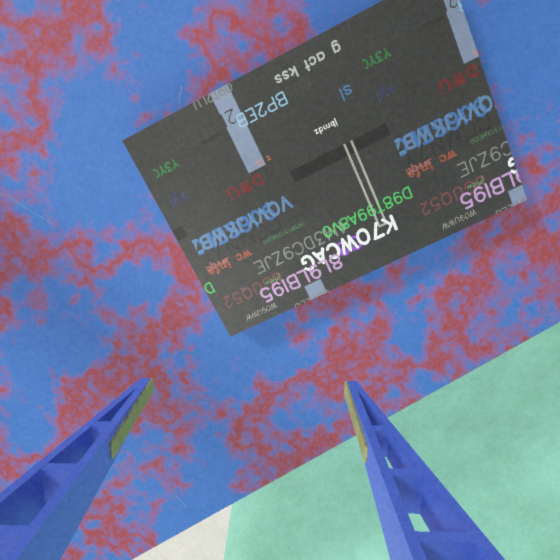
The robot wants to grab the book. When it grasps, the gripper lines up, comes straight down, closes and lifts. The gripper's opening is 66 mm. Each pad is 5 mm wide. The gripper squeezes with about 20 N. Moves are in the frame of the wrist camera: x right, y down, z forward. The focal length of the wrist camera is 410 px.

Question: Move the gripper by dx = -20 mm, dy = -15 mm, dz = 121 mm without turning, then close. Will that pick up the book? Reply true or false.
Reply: false
